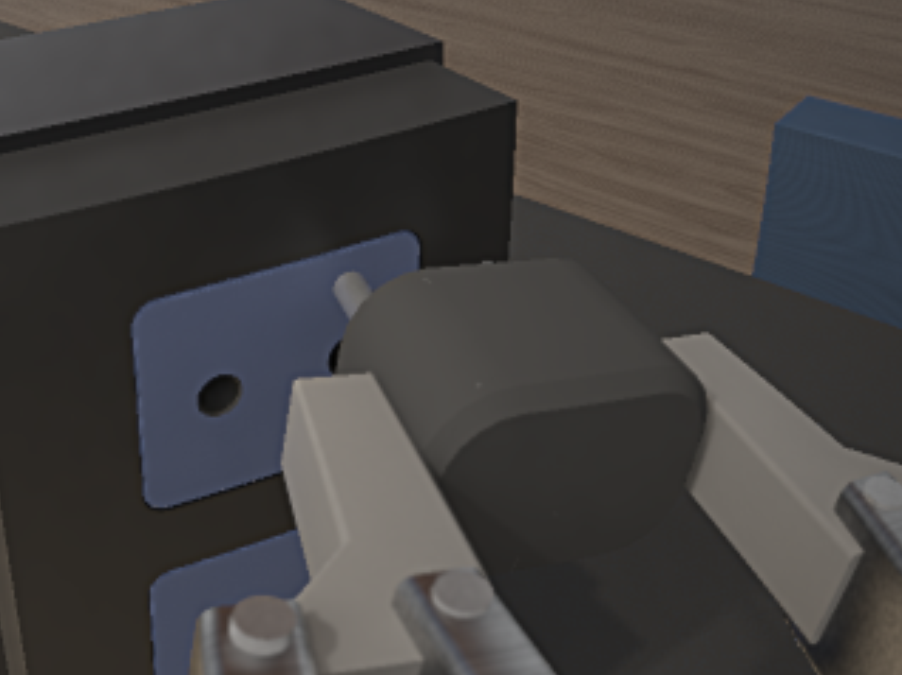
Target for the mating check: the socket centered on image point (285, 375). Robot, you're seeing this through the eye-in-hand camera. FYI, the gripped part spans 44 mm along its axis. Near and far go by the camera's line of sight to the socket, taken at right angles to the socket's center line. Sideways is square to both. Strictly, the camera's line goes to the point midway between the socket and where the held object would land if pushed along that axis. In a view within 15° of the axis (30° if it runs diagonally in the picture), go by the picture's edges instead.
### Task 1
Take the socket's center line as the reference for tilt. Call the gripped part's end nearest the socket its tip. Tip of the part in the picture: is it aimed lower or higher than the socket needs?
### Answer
higher

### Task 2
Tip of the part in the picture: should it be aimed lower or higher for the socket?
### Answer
lower

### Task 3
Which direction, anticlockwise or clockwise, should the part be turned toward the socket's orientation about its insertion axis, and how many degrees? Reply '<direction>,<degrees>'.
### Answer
anticlockwise,7

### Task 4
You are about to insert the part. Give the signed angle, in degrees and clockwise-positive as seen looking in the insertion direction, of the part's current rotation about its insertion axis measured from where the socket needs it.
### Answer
+7°

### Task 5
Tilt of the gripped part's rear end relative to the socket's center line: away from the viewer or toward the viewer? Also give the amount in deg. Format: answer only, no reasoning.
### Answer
Toward, 8°

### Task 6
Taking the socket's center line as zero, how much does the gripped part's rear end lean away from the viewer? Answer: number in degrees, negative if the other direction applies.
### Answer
-8

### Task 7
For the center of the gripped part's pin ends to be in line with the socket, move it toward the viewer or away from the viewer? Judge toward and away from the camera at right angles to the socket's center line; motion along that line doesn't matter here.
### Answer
Toward

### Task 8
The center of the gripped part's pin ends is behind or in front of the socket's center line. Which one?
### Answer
Behind

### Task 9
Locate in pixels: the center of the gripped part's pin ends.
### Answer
x=417, y=280

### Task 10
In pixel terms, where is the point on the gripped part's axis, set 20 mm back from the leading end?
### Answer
x=477, y=361

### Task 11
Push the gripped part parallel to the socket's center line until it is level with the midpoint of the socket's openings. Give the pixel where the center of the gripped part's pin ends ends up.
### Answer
x=400, y=267
